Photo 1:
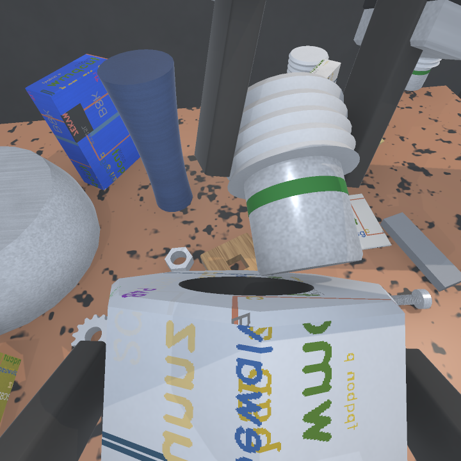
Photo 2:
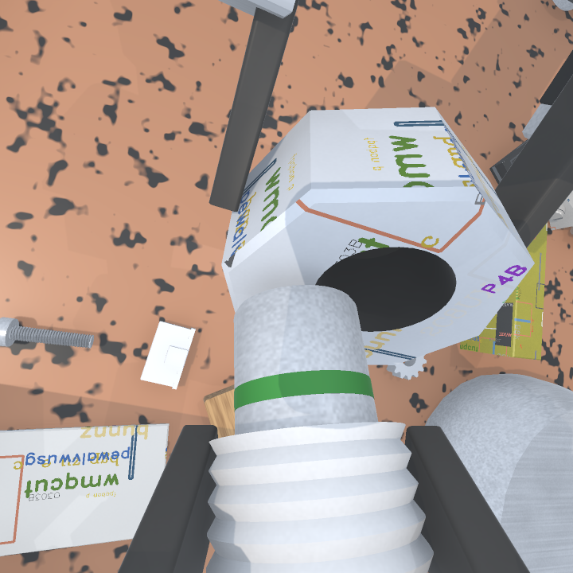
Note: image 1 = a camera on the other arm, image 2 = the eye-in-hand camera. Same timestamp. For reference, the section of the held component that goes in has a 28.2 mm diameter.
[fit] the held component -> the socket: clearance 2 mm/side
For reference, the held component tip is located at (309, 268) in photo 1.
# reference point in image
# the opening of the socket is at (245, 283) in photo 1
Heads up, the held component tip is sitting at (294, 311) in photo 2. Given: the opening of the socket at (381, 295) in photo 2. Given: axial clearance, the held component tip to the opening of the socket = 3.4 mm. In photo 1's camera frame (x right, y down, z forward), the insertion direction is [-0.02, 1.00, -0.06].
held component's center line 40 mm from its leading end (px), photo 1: (282, 137)
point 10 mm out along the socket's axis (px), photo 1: (246, 242)
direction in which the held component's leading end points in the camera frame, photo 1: [0.15, 0.97, -0.20]
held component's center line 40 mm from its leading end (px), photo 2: (314, 515)
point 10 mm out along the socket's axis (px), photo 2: (388, 333)
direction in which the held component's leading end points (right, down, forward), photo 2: [-0.08, -0.88, 0.46]
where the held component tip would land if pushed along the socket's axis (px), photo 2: (295, 300)
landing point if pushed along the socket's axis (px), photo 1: (309, 280)

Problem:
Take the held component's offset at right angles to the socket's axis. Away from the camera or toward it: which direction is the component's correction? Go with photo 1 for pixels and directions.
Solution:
Toward the camera.

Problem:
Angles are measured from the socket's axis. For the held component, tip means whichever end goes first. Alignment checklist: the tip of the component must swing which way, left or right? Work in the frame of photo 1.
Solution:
left

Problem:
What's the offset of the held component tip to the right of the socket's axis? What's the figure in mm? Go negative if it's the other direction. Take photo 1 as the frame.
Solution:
16.3

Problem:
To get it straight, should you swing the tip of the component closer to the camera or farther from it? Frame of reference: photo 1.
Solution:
farther

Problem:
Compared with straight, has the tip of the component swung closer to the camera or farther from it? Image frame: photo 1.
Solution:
closer
